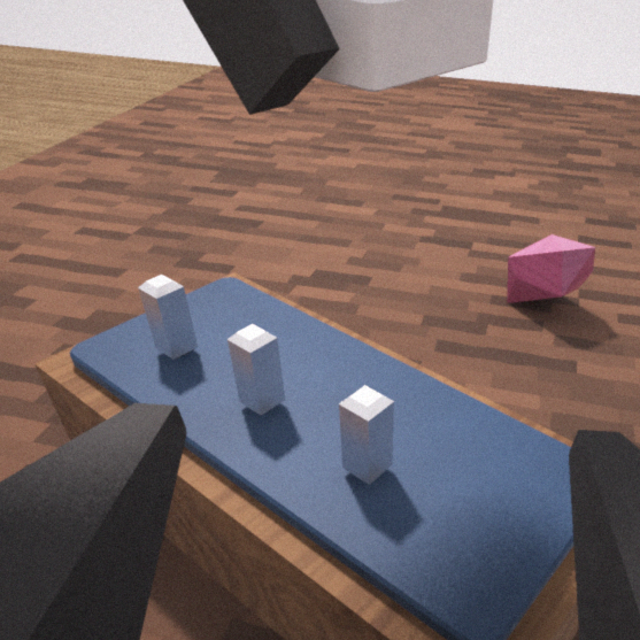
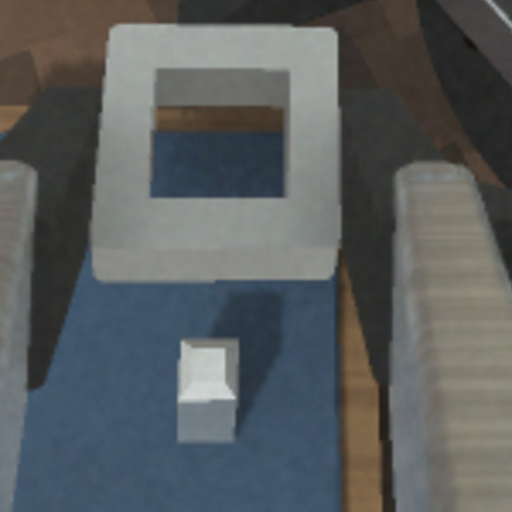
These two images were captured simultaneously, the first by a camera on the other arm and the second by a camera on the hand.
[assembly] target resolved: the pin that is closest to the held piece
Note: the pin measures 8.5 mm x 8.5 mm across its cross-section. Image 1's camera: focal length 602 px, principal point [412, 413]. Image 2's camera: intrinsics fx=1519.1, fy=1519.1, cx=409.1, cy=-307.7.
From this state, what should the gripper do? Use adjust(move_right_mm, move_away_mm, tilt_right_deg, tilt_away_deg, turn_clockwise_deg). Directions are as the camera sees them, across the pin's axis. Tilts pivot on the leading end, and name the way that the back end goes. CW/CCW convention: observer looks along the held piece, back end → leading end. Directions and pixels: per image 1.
adjust(-0.6, 0.6, 0, 0, 0)
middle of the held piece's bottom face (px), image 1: [365, 59]
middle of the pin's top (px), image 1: [366, 396]
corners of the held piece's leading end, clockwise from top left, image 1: [233, 56], [358, 34], [490, 62], [374, 93]
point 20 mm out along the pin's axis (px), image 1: [365, 316]
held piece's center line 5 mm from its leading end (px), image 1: [364, 18]
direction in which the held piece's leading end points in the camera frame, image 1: [-0.04, 0.75, 0.66]
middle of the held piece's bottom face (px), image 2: [218, 167]
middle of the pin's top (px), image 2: [209, 365]
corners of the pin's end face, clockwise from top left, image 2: [193, 348], [226, 348], [224, 382], [191, 382]
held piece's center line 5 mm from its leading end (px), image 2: [219, 147]
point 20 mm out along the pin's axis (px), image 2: [211, 315]
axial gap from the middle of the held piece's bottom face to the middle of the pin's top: 63.9 mm
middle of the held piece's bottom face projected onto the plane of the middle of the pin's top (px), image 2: [209, 359]
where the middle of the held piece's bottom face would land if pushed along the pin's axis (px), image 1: [369, 397]
